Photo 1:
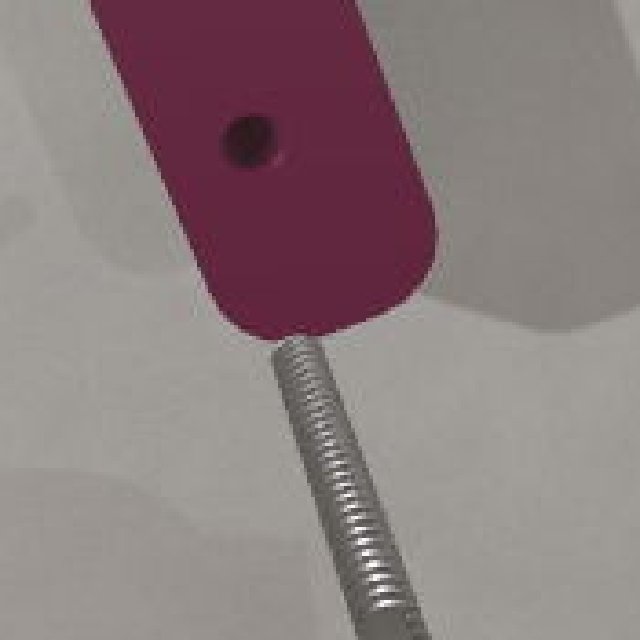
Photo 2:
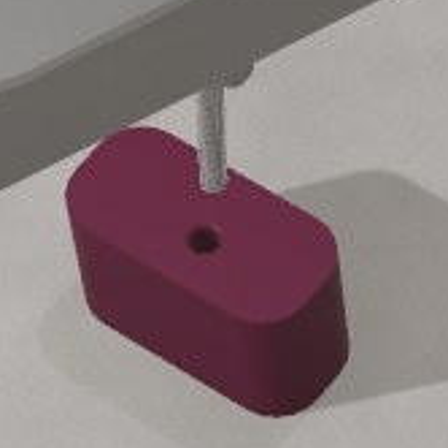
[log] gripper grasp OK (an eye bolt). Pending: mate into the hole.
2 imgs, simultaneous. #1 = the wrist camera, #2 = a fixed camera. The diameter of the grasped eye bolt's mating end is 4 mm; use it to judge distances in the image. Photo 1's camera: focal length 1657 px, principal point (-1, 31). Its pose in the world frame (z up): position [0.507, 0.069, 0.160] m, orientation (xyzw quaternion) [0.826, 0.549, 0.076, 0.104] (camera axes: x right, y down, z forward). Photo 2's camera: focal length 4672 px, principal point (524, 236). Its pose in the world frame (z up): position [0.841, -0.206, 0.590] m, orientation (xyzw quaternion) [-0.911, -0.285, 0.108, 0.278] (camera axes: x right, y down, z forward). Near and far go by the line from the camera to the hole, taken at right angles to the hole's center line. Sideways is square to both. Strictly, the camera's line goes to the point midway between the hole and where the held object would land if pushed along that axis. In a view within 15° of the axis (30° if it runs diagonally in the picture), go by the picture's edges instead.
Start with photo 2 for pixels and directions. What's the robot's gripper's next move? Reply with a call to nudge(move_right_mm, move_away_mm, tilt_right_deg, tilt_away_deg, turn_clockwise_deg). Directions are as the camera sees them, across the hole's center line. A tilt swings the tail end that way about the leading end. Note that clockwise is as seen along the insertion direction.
nudge(-2.6, 7.6, -3, 6, 0)

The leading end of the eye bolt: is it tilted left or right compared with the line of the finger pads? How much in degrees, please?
1° left
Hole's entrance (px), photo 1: (253, 144)
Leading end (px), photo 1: (296, 355)
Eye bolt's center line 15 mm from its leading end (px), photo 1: (341, 484)
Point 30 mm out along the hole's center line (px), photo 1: (324, 285)
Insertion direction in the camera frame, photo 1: [-0.01, -0.25, 0.97]
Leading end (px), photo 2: (213, 182)
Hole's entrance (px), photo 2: (204, 239)
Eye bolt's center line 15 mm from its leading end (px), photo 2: (211, 128)
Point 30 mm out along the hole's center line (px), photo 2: (184, 118)
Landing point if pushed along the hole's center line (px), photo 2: (229, 278)
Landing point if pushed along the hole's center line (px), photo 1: (245, 231)

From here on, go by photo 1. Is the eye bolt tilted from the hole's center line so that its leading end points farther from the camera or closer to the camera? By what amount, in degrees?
7° closer
